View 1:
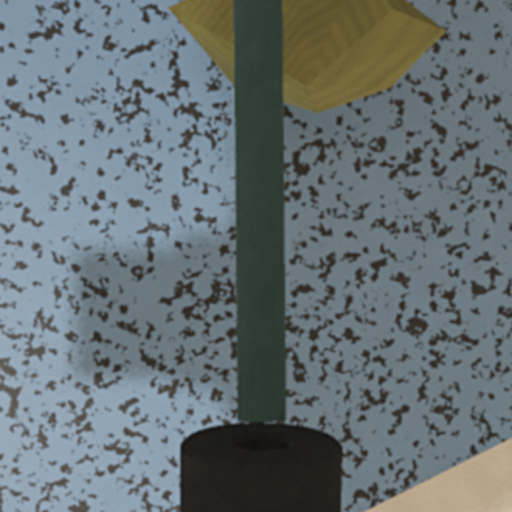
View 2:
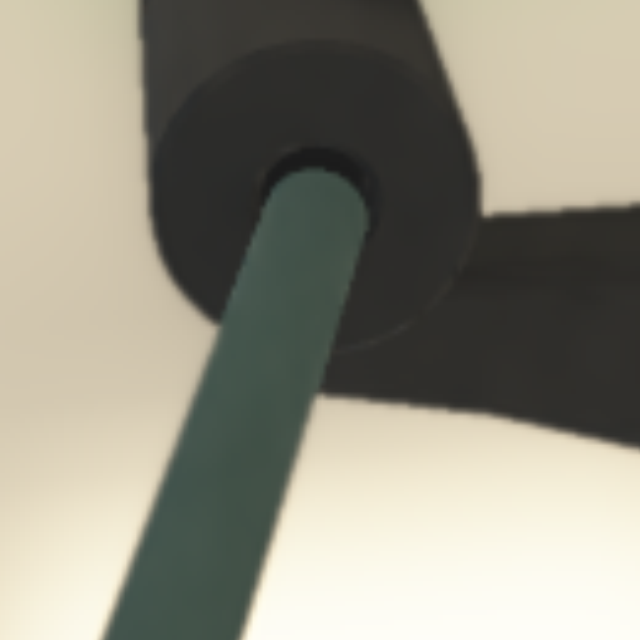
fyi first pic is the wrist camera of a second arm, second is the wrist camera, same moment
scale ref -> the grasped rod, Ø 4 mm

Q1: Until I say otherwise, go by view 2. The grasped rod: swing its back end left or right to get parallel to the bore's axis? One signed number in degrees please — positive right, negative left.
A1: 11

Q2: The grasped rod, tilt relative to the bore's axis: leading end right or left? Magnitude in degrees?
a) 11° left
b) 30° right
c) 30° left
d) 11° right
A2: d
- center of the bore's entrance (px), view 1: (261, 441)
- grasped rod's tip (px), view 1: (261, 420)
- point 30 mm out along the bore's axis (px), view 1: (267, 63)
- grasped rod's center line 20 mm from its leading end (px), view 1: (259, 176)
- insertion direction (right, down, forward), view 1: [-0.02, 0.98, 0.18]
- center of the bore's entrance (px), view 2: (316, 203)
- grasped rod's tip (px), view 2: (315, 218)
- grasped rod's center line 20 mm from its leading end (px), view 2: (243, 430)
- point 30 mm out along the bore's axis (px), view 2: (382, 527)
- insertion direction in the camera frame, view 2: [-0.02, -0.29, 0.96]
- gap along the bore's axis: 1.7 mm
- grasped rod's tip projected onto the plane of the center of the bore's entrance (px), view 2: (312, 203)
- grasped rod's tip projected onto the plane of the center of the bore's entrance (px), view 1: (261, 440)

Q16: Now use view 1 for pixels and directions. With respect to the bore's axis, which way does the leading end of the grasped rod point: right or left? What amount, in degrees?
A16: 1° right

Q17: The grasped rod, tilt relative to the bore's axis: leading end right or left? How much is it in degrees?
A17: 1° right
